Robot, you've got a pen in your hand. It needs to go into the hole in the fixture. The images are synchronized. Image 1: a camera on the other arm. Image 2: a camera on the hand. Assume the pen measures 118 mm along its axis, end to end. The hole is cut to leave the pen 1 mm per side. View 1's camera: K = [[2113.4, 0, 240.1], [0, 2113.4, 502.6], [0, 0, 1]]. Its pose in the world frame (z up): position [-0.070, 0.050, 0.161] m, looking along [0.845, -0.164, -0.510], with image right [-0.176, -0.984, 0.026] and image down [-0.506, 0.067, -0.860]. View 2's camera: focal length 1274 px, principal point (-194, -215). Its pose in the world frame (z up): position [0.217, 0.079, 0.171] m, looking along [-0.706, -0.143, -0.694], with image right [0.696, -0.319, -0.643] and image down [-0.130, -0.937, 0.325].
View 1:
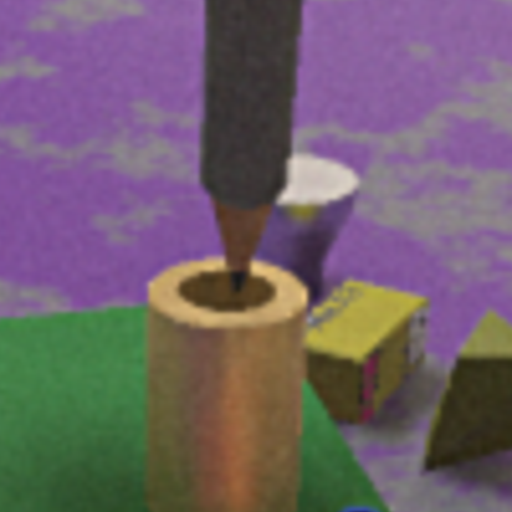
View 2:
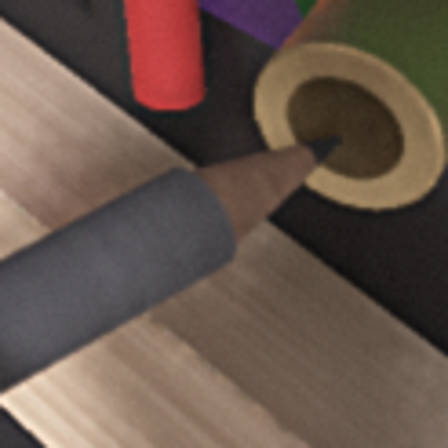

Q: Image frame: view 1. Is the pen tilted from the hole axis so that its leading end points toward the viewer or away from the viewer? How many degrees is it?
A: Away, 23°
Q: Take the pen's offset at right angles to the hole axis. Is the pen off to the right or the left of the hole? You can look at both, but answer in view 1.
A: It's off to the right.
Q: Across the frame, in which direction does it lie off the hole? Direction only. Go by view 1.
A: right
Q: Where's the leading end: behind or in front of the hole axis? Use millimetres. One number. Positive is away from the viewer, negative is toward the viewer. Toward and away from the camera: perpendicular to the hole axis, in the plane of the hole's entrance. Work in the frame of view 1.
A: -0.5
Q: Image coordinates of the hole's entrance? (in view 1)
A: (227, 290)
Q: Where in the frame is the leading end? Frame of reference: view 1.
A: (237, 289)
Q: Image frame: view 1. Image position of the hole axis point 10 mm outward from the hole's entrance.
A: (229, 213)
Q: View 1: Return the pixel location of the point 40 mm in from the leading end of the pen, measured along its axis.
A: (252, 33)
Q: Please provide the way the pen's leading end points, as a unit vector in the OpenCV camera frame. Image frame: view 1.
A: [-0.04, 0.59, 0.81]
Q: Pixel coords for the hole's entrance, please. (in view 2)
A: (343, 128)
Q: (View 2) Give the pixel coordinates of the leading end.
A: (338, 139)
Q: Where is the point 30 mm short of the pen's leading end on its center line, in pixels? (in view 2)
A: (111, 264)
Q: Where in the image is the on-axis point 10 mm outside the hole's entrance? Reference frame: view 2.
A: (308, 180)
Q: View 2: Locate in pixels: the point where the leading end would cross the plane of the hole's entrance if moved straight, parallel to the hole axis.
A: (339, 137)
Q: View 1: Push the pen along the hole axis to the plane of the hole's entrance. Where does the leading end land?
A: (237, 292)
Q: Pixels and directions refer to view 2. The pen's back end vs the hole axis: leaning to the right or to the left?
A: Left
